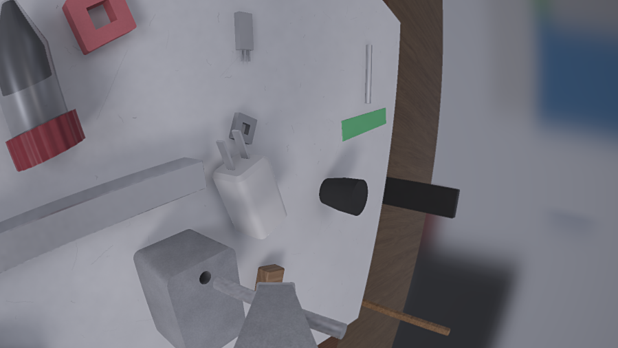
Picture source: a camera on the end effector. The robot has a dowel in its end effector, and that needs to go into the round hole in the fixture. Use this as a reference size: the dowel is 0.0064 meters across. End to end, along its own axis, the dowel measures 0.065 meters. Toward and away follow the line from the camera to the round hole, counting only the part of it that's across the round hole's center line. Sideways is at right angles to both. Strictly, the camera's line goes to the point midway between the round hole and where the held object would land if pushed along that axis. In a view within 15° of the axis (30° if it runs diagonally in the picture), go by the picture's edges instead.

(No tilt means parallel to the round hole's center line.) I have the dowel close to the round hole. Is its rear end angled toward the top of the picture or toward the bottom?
Top
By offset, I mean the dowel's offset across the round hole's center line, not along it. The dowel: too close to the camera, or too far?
Too far
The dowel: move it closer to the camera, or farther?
Closer
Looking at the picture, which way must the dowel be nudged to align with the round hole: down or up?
Down
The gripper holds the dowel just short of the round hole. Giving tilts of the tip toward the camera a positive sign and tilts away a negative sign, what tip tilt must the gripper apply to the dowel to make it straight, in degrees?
-6°
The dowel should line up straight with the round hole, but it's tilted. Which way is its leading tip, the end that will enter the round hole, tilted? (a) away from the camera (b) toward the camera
b
